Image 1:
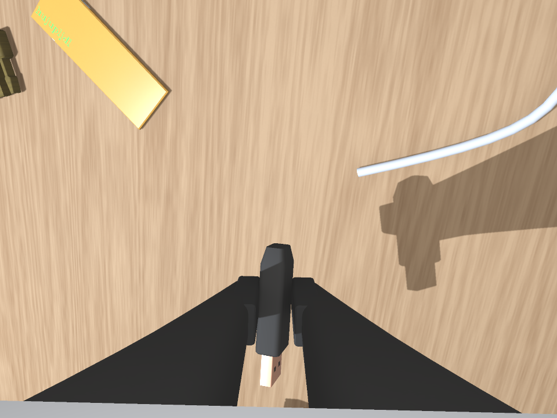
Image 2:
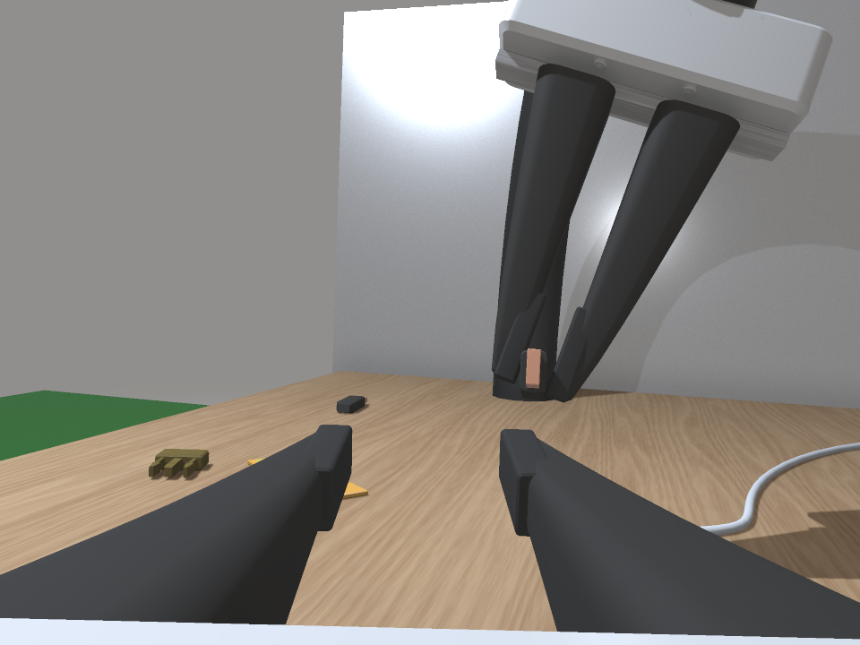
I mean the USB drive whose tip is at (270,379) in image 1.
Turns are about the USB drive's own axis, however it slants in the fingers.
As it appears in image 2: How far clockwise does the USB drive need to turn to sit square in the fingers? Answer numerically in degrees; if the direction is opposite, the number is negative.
17

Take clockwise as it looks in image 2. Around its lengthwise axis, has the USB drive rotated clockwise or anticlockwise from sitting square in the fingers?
anticlockwise

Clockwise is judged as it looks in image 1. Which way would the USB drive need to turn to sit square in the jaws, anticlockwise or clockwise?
anticlockwise
